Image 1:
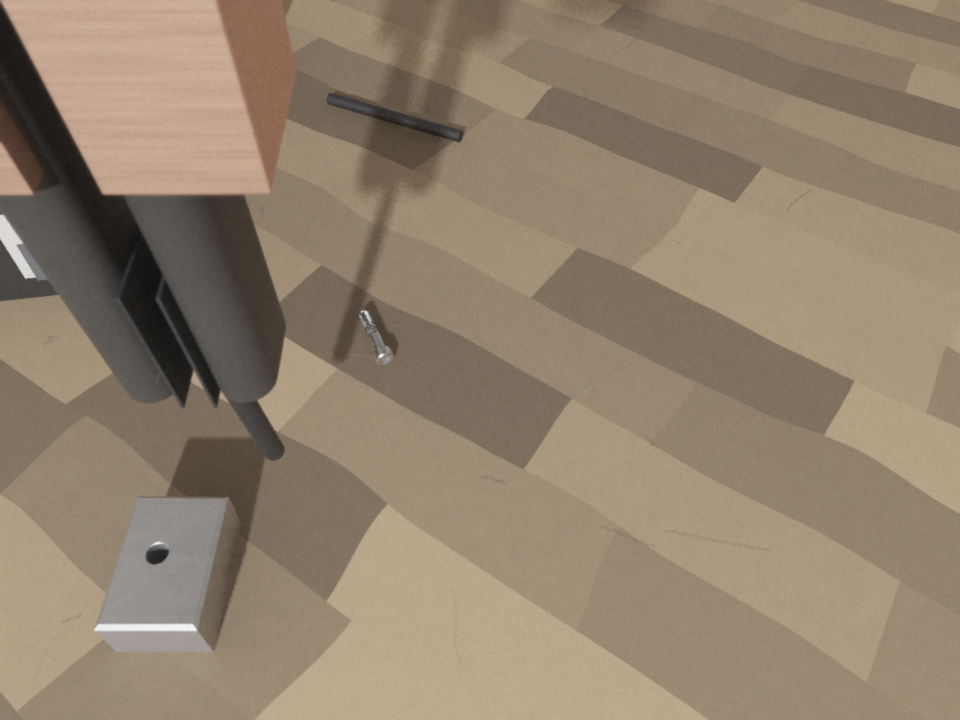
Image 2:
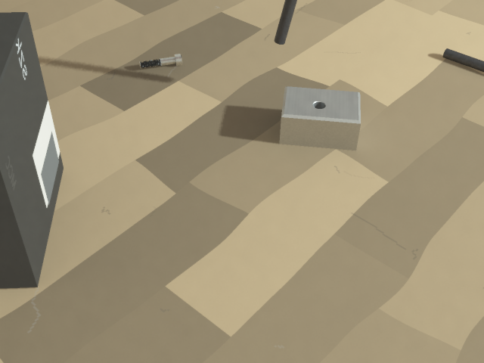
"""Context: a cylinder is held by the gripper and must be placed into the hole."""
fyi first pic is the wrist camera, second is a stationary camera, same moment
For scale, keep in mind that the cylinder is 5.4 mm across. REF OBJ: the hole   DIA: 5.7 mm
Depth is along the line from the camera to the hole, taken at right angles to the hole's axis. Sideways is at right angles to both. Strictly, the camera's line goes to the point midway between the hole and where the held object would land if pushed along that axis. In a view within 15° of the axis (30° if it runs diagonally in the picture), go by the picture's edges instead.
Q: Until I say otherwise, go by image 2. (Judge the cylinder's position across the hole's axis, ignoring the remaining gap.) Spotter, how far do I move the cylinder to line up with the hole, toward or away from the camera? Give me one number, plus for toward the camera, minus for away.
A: +29.1 mm
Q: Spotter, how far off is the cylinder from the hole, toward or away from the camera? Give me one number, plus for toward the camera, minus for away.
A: -29.1 mm
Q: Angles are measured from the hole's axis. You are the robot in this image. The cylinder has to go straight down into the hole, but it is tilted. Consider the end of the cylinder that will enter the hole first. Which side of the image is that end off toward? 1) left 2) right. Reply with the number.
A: 1
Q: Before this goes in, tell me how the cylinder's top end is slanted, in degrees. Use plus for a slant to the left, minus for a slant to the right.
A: -10.8°
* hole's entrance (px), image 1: [157, 553]
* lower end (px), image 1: [274, 450]
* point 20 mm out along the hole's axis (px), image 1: [130, 516]
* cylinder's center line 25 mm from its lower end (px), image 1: [249, 410]
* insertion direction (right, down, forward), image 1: [-0.02, 0.63, 0.77]
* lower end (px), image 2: [279, 41]
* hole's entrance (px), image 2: [319, 105]
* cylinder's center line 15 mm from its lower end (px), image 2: [287, 14]
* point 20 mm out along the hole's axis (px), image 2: [323, 68]
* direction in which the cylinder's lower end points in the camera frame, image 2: [-0.20, 0.70, 0.69]
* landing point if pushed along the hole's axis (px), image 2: [277, 67]
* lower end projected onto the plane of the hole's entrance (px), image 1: [284, 480]
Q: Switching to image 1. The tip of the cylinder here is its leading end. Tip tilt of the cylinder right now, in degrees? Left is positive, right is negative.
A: -6.5°
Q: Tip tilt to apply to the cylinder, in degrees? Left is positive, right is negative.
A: +6.5°
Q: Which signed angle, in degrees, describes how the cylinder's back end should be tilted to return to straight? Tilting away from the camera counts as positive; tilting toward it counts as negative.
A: +8.7°
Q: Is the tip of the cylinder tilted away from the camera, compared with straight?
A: Yes
